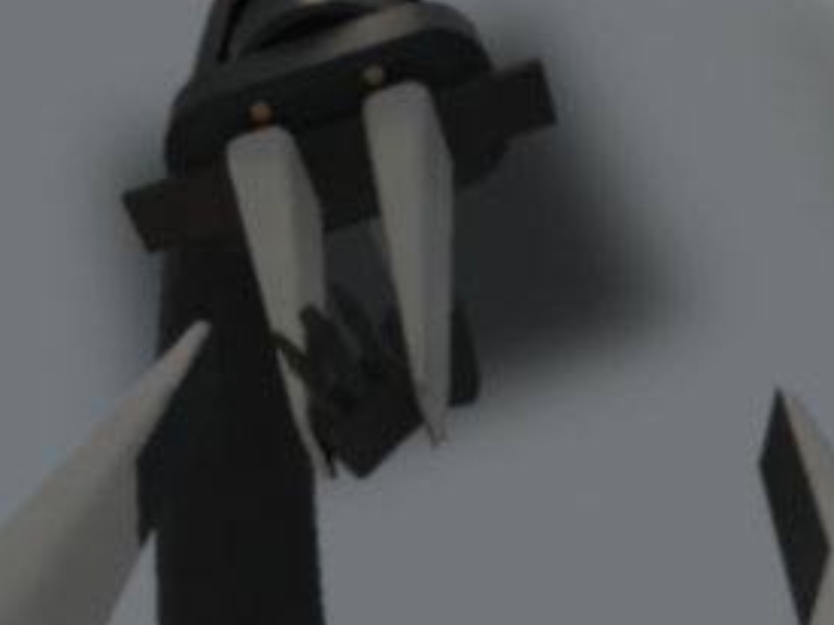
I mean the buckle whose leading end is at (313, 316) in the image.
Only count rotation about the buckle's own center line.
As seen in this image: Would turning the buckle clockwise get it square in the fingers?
yes

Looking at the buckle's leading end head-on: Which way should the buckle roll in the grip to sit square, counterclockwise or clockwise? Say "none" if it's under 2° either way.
clockwise
